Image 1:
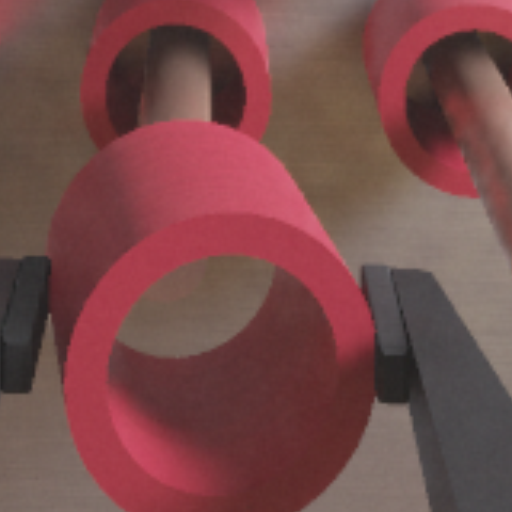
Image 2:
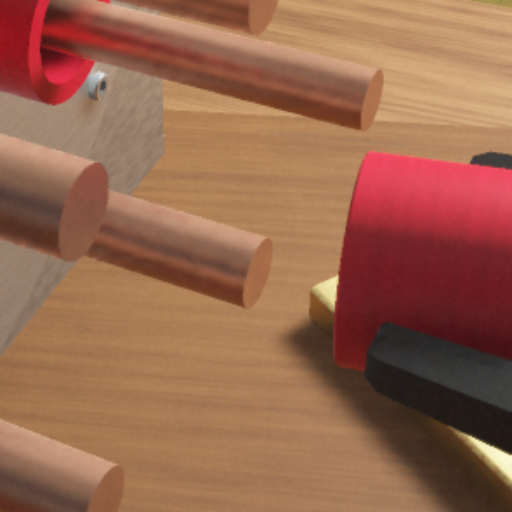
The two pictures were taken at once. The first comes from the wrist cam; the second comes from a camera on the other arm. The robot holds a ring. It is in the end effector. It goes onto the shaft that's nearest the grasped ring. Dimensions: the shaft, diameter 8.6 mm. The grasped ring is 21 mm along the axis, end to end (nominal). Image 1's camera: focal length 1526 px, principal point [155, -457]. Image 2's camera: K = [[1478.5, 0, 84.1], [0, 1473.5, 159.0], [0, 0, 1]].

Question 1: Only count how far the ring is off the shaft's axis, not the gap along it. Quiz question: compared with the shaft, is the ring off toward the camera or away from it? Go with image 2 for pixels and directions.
Toward it
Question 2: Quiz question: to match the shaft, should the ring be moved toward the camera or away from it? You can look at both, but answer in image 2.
Away from it
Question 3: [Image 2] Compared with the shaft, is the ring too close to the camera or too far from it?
Too close
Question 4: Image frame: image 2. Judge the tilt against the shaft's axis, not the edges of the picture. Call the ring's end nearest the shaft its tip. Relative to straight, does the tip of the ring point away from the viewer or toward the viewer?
toward
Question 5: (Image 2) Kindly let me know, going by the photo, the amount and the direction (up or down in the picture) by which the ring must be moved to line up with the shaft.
Down, 5 mm
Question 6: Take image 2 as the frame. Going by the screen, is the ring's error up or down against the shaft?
The error is up on the screen.
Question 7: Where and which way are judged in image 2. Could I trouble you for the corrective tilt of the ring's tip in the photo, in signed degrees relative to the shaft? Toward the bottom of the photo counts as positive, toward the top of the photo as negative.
-8.2°
